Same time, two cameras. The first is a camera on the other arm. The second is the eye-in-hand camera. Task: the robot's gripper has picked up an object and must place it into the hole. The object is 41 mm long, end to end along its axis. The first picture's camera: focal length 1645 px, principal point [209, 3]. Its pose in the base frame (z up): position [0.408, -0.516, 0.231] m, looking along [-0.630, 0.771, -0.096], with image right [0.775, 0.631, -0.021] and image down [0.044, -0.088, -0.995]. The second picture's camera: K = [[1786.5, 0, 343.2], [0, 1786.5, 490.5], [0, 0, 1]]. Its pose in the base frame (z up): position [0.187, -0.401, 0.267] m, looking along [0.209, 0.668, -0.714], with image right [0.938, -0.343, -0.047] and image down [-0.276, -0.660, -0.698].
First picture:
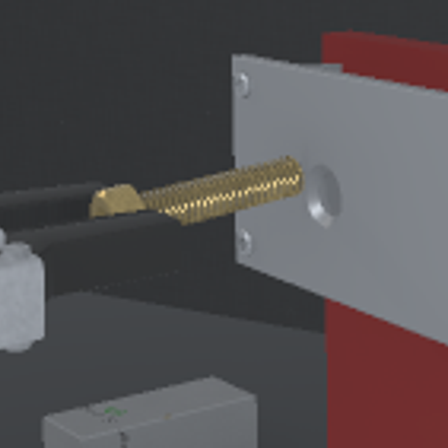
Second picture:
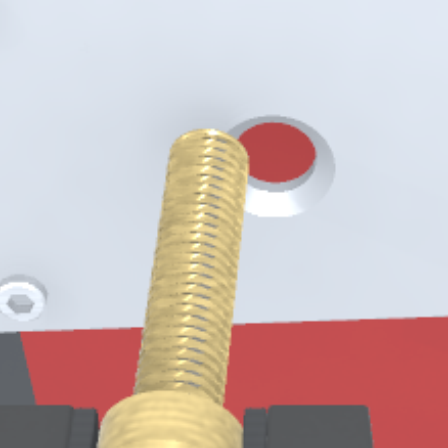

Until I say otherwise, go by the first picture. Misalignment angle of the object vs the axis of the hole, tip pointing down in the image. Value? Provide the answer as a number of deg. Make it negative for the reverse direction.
-5
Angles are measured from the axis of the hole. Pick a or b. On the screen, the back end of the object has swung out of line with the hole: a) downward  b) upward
a
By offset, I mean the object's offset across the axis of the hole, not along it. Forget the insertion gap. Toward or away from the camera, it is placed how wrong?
Too far away from the camera
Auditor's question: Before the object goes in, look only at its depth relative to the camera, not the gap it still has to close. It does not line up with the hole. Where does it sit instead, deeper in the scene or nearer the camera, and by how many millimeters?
Deeper in the scene, 4.9 mm
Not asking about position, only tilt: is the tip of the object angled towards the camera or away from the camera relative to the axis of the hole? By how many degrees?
towards, 4°
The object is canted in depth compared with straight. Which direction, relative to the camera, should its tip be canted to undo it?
Away from the camera
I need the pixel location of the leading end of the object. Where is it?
[294, 175]
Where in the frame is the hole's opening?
[323, 195]
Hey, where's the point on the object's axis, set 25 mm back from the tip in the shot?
[181, 204]
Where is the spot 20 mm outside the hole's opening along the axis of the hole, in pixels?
[235, 209]
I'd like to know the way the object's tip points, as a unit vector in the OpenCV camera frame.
[0.87, -0.17, 0.46]
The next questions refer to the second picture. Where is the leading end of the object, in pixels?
[209, 158]
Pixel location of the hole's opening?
[273, 167]
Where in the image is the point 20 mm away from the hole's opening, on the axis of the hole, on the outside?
[267, 296]
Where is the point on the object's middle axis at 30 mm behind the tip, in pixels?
[179, 391]
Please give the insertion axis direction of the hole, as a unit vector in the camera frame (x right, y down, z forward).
[0.00, -0.71, 0.70]
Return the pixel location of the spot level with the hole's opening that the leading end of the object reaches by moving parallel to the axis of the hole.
[210, 141]
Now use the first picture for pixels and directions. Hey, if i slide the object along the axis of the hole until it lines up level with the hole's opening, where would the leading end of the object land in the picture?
[305, 173]
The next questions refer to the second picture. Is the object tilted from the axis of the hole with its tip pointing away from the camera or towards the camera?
towards
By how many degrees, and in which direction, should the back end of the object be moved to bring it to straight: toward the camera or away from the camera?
6°, toward the camera
